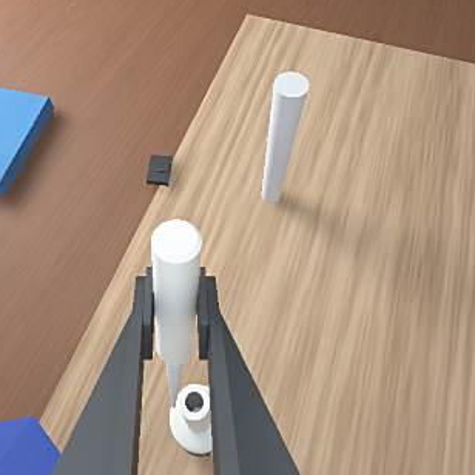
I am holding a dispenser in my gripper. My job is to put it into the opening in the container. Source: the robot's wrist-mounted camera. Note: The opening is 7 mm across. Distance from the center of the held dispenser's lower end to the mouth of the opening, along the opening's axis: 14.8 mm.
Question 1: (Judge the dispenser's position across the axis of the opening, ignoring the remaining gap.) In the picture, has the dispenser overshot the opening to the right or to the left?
It has overshot to the left.
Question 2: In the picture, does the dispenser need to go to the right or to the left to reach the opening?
It needs to go to the right.
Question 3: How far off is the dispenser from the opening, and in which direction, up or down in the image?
3.0 mm down
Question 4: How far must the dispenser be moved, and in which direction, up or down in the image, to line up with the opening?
3.0 mm up
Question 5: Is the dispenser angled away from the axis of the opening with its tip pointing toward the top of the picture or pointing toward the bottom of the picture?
down
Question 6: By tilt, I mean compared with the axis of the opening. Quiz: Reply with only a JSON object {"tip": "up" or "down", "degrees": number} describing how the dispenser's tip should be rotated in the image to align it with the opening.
{"tip": "up", "degrees": 10}
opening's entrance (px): (194, 402)
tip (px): (174, 406)
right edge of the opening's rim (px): (203, 401)
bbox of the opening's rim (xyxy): [184, 391, 203, 412]
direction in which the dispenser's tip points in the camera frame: [-0.01, 0.73, 0.68]
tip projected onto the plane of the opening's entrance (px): (176, 411)
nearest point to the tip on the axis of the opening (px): (192, 396)
